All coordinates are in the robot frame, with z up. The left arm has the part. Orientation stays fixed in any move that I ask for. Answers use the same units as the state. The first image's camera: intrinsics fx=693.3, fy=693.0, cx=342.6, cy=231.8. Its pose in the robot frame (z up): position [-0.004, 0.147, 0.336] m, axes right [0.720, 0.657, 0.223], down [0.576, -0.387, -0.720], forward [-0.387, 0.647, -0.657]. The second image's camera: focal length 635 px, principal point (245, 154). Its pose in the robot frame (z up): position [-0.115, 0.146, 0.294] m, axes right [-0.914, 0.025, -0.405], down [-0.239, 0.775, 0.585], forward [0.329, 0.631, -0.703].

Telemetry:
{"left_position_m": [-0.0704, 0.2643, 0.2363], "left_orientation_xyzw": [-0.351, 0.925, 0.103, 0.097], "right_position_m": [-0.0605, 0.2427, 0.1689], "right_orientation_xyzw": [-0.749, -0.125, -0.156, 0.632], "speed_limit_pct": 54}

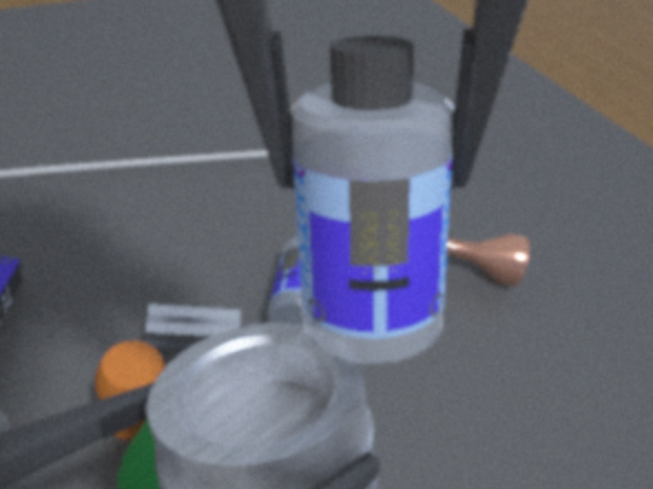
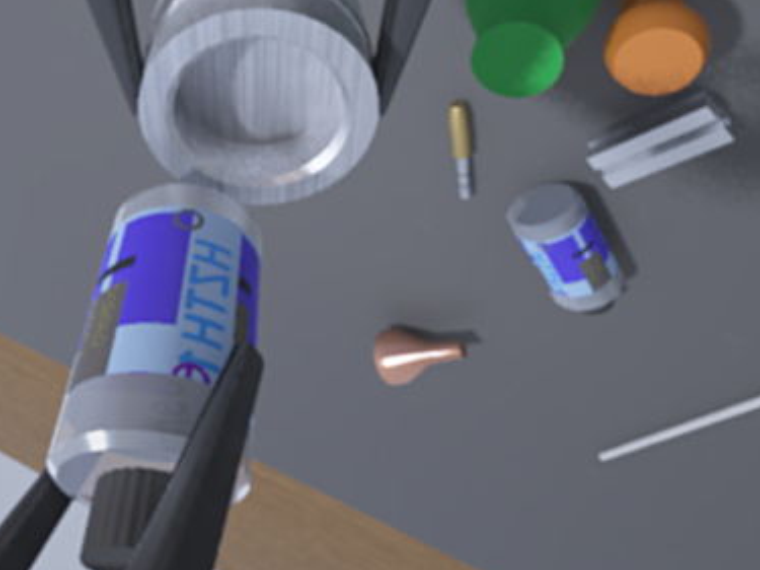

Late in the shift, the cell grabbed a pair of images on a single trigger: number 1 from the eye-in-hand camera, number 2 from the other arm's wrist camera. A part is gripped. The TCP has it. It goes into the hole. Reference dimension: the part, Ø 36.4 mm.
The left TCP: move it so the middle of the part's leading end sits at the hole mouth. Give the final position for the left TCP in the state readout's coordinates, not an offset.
[-0.0826, 0.2372, 0.2203]
